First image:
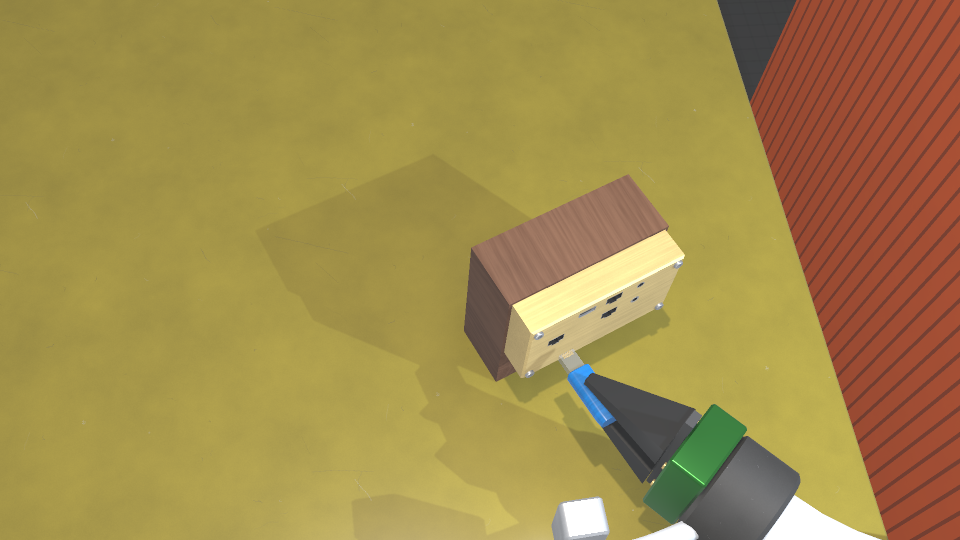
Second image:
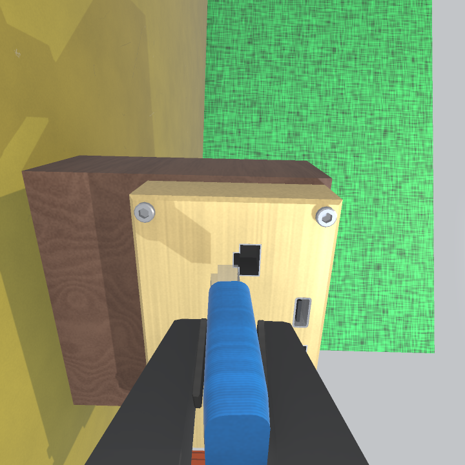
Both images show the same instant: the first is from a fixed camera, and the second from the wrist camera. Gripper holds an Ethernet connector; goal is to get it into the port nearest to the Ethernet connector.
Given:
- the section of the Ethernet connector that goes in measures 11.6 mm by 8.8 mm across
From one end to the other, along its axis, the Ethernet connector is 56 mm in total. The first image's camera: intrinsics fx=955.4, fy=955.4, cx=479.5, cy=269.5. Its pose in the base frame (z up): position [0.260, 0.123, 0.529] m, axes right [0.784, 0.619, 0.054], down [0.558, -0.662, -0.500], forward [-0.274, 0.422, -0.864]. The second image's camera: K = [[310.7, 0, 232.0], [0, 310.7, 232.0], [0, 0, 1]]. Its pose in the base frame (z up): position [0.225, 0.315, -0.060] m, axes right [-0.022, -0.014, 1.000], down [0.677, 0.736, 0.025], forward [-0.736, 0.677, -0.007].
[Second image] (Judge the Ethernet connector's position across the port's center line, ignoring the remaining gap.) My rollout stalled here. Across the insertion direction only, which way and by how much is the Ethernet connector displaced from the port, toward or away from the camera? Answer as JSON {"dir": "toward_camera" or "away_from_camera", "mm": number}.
{"dir": "away_from_camera", "mm": 2.4}

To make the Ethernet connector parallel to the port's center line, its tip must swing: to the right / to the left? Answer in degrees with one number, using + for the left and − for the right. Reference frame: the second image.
-3

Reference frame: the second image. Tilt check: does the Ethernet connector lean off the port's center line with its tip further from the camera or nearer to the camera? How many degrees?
0 degrees

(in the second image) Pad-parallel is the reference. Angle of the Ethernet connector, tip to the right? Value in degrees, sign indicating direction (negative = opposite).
-3

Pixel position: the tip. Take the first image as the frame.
(565, 354)

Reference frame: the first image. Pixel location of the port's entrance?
(556, 339)

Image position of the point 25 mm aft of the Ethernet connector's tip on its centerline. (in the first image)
(585, 383)

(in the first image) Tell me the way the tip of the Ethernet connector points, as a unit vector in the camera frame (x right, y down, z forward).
[-0.50, -0.73, 0.46]

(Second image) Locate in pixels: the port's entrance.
(249, 260)

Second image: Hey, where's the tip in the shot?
(227, 279)

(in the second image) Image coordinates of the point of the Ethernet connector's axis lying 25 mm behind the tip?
(230, 328)

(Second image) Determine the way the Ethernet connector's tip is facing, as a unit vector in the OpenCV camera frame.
[-0.04, -0.36, 0.93]

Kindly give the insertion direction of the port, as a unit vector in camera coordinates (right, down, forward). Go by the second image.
[0.02, -0.36, 0.93]

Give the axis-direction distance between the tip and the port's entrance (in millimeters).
9.6

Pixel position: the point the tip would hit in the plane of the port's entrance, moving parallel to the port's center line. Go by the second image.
(228, 266)

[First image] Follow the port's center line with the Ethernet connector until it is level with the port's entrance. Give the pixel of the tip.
(557, 343)
